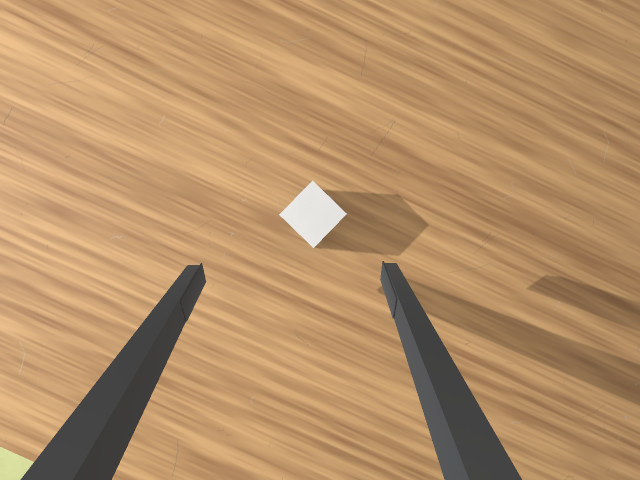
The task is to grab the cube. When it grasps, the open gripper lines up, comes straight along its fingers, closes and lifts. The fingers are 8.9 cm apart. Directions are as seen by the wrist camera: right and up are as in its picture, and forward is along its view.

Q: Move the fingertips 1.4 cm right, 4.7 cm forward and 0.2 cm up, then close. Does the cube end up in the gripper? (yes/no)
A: no

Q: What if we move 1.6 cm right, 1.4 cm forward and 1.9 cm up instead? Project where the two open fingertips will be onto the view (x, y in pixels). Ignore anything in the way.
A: [242, 234] and [404, 233]

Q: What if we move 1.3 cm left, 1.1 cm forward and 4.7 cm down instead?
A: [187, 357] and [353, 354]

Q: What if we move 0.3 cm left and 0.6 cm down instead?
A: [197, 284] and [374, 282]
